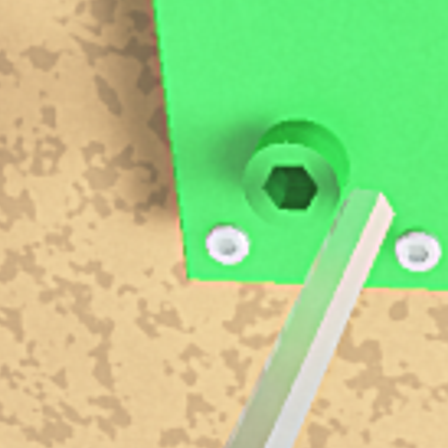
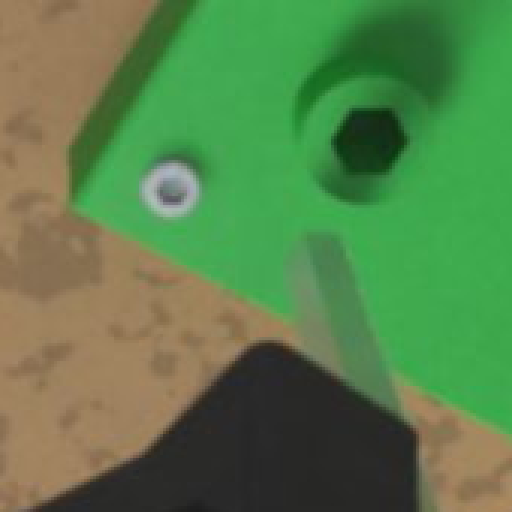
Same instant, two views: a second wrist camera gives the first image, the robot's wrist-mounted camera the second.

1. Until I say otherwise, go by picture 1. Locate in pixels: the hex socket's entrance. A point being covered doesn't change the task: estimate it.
(290, 187)
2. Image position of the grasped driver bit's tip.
(368, 207)
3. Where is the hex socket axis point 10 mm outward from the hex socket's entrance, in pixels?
(268, 235)
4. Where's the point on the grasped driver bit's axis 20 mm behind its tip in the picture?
(309, 336)
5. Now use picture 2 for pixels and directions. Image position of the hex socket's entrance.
(369, 141)
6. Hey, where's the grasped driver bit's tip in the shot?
(316, 261)
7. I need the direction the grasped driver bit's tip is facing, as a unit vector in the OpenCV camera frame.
[-0.09, -0.26, 0.96]
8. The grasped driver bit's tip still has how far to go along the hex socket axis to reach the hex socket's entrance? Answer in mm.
4.3 mm
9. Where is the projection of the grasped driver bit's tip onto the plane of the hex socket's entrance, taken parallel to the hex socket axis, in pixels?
(309, 238)
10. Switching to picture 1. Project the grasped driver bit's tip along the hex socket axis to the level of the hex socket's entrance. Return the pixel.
(375, 187)
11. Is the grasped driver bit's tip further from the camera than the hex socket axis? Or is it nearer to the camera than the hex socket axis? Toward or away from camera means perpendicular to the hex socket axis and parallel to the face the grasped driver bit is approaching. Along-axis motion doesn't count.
nearer
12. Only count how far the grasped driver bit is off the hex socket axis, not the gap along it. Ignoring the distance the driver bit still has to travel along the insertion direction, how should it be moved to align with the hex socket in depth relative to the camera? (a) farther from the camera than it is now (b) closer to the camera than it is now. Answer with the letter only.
a
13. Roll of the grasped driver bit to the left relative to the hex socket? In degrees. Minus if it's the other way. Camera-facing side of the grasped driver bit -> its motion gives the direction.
-5
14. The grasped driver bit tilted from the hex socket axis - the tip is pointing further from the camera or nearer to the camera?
nearer
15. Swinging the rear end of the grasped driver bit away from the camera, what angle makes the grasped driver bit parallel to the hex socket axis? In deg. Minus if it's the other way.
-8
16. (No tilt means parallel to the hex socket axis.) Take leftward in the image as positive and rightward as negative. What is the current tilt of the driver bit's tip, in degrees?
-3°
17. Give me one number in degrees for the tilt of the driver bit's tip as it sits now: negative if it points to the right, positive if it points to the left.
-3°
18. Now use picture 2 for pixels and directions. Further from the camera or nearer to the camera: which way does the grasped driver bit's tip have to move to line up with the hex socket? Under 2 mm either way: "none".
nearer
